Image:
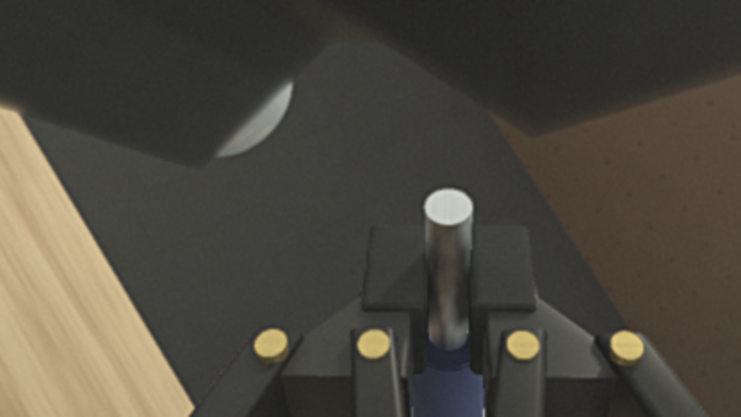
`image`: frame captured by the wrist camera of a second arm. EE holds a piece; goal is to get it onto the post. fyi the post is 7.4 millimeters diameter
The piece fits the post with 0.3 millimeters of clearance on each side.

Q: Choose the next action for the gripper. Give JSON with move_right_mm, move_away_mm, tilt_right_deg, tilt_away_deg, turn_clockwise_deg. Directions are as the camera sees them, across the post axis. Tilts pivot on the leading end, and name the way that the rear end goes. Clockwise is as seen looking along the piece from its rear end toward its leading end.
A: {"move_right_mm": 26.9, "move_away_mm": 8.3, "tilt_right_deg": 16, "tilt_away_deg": 26, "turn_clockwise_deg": 0}

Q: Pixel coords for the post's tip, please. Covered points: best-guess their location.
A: [448, 206]

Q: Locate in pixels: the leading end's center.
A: [230, 94]

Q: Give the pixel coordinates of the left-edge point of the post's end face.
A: [425, 209]

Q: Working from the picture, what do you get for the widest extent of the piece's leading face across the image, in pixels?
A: 133 px

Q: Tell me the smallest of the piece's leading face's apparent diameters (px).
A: 108 px

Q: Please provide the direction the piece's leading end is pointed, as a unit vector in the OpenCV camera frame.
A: [0.21, 0.37, 0.90]

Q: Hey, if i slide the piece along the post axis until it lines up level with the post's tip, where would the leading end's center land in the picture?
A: [274, 272]
